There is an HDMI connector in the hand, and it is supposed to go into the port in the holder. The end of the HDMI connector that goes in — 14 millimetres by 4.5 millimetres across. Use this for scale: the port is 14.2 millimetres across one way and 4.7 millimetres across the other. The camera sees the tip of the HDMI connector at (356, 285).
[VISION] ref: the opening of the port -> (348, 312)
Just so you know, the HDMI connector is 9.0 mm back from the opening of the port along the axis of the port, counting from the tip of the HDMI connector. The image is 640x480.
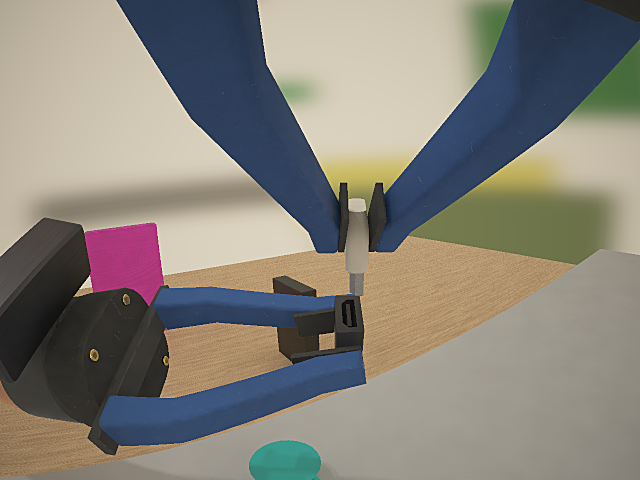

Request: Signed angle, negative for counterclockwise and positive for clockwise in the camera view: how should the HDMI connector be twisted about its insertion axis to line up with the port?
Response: -4°

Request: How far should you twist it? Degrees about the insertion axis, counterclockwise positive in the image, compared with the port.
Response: +4

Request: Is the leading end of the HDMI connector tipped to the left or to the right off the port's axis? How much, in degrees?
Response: Right, 1 degree

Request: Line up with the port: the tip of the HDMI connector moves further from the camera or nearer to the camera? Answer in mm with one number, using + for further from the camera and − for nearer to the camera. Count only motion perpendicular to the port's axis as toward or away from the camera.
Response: -4.2

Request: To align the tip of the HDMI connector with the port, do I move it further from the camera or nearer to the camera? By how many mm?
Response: Nearer, 4.2 mm

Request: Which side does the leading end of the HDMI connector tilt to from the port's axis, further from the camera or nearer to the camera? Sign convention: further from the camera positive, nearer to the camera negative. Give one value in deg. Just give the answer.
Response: -8

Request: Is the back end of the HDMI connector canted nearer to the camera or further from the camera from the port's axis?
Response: Further
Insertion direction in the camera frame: [0.02, 0.86, 0.51]
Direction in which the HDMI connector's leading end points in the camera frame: [0.03, 0.92, 0.38]
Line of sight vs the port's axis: 47 degrees
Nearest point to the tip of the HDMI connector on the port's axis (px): (349, 293)
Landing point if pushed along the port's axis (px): (355, 305)
